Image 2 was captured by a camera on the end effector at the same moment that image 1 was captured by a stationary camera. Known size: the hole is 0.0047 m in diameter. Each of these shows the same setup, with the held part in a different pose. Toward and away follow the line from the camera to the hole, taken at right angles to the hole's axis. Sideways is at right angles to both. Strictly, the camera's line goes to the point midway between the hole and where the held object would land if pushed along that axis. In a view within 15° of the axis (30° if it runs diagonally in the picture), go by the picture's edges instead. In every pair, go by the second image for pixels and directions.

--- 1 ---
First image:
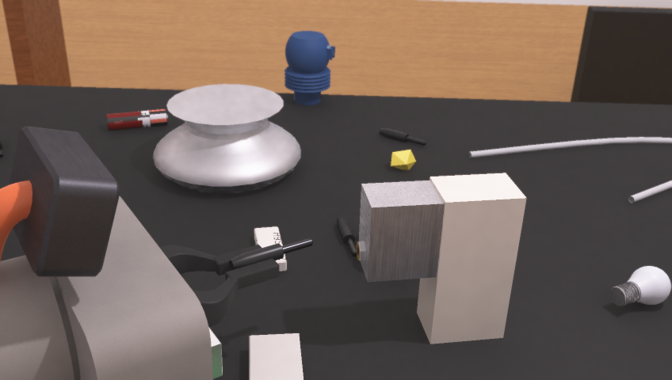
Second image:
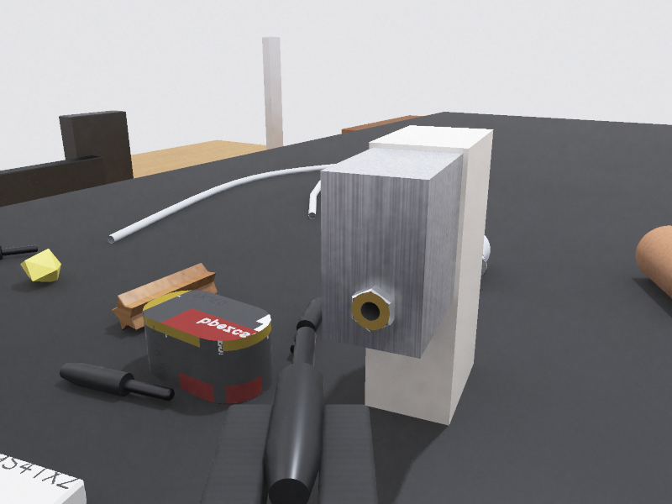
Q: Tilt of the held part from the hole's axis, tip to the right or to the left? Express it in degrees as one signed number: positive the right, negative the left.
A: -18

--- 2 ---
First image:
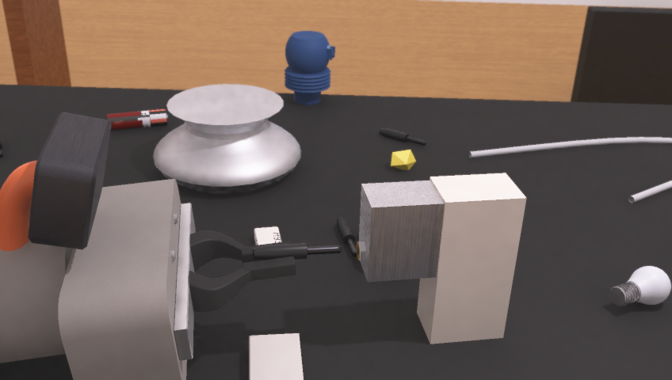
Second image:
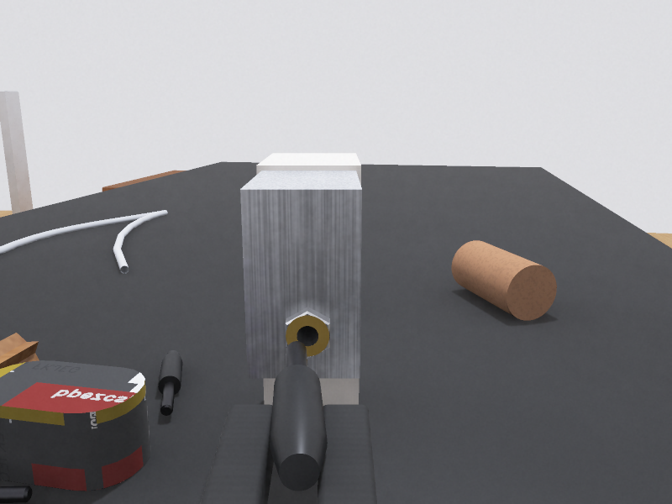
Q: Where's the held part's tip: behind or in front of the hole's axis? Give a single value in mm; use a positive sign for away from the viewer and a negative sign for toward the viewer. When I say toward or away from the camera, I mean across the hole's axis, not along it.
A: -0.4
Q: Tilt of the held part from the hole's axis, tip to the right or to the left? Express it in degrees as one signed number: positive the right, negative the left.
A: -4

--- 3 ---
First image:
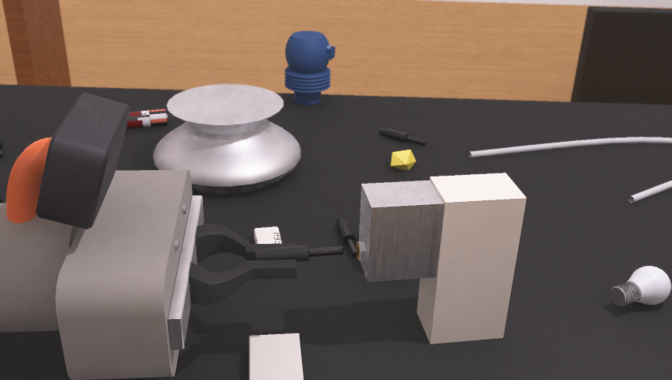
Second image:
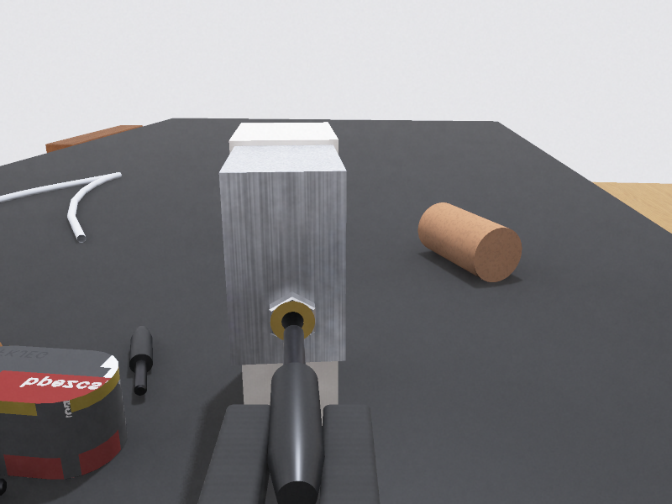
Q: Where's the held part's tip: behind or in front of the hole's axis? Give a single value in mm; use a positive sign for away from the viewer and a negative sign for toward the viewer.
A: -1.2
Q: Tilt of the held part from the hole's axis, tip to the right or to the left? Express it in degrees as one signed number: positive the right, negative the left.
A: 0
